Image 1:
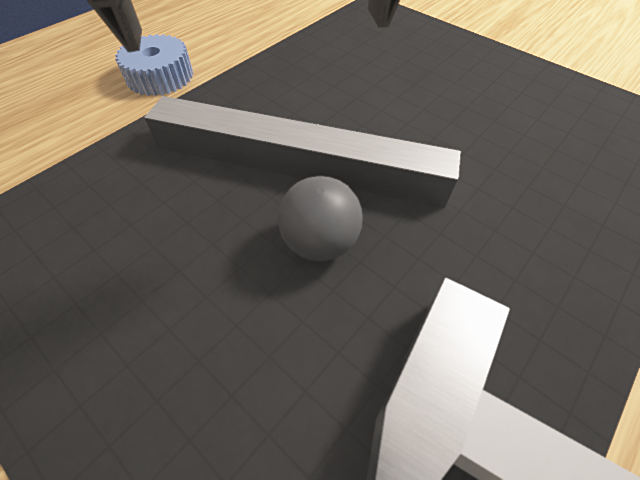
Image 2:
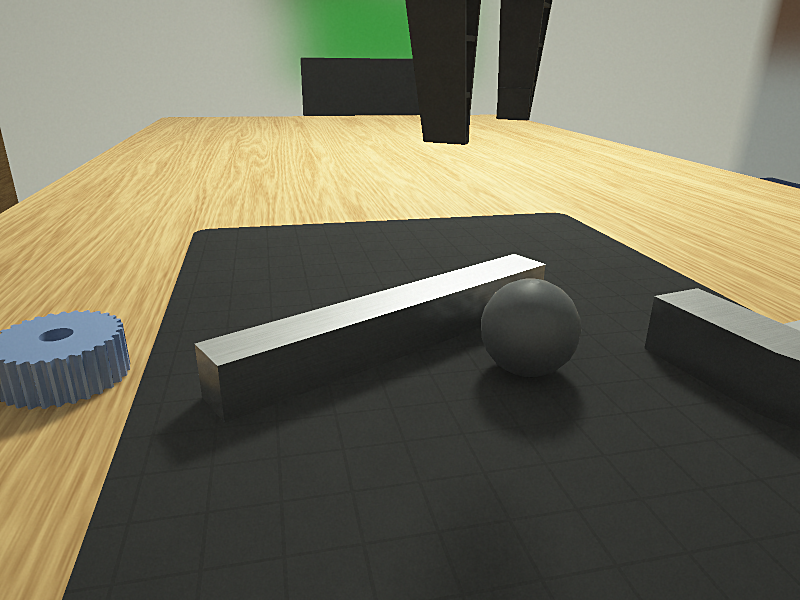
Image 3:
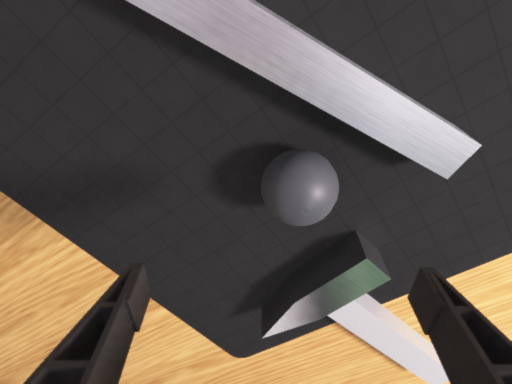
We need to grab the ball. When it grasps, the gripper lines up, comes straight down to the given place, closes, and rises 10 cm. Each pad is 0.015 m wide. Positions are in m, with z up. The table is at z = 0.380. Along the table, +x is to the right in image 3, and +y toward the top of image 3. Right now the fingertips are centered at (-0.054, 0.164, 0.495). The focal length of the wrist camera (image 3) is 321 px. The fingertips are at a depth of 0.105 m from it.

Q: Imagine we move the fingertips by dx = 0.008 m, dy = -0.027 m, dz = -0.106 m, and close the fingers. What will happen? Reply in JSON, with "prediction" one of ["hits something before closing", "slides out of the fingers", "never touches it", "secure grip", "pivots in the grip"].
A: {"prediction": "secure grip"}

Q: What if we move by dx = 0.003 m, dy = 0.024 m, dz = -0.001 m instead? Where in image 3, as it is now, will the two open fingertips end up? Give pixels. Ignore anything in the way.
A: (144, 220) and (444, 224)

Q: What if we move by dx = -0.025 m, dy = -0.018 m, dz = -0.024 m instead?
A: (112, 263) and (319, 266)

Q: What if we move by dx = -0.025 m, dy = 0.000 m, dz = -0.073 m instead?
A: (139, 167) and (307, 170)

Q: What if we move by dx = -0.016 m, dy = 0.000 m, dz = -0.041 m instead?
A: (136, 205) and (337, 208)
